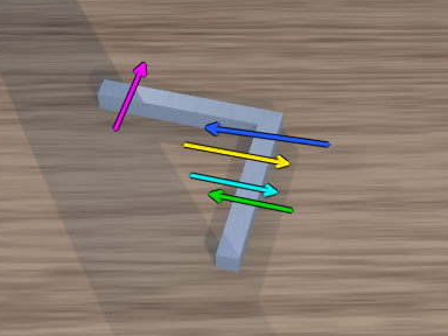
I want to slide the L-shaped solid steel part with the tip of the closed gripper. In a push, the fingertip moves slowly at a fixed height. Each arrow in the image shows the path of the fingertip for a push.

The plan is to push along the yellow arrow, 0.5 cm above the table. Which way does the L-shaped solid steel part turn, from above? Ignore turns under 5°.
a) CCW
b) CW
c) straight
c
